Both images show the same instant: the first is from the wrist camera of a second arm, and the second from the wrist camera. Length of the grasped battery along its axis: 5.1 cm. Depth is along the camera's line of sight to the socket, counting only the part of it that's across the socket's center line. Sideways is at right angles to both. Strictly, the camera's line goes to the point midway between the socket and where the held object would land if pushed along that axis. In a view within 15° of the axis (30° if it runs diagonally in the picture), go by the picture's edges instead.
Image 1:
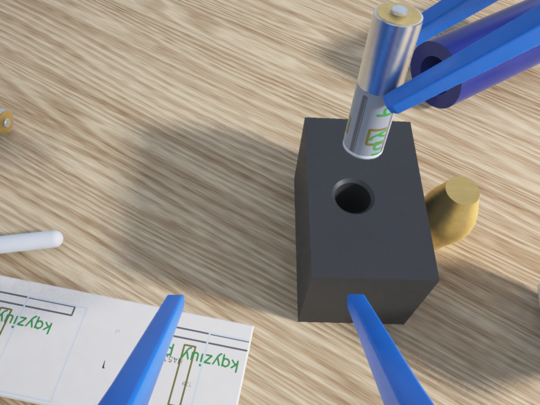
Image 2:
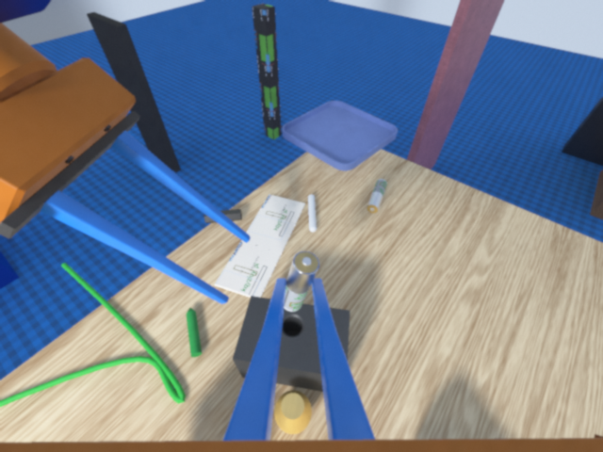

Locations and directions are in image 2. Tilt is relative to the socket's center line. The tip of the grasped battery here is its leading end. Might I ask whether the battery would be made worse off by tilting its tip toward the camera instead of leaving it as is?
No
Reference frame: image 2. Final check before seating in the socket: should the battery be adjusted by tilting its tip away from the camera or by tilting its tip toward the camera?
It should be adjusted by tilting its tip 3.2° toward the camera.
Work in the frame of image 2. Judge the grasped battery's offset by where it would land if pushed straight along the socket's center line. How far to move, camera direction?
3 mm toward the camera.
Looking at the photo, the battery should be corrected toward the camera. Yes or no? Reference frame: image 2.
Yes
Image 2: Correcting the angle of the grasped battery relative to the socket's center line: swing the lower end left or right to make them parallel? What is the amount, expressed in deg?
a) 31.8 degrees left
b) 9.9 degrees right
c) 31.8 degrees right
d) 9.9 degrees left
b
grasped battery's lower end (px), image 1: (362, 146)
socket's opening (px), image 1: (353, 195)
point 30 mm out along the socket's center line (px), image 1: (369, 150)
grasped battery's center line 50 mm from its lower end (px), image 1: (398, 13)
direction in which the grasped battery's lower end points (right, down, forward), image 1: [-0.08, 0.68, 0.73]
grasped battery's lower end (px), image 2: (291, 301)
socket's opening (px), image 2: (292, 325)
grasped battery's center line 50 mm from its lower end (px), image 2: (306, 262)
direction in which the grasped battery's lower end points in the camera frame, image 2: [-0.18, 0.61, 0.77]
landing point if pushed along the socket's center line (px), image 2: (292, 321)
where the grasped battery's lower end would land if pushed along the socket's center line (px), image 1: (345, 196)
